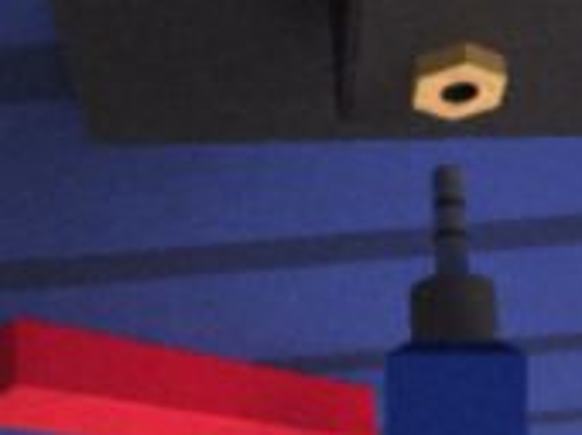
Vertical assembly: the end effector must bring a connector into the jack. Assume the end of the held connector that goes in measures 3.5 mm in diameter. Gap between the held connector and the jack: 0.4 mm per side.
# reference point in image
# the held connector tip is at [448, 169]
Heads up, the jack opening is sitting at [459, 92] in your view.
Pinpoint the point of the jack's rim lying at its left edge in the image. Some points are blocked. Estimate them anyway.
[439, 95]
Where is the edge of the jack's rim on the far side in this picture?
[460, 103]
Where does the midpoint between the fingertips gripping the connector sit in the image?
[454, 379]
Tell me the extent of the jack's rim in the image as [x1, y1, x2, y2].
[439, 81, 479, 103]
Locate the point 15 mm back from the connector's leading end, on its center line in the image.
[453, 300]
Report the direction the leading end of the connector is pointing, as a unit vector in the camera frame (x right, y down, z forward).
[-0.03, -0.96, 0.29]
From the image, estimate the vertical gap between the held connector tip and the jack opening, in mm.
7.1 mm
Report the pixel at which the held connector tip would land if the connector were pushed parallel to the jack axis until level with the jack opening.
[441, 108]
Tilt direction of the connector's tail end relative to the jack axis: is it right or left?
Left
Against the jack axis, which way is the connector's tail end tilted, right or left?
Left
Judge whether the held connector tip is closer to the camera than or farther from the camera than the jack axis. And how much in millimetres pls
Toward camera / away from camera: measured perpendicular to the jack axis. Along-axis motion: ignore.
Farther, 2.6 mm
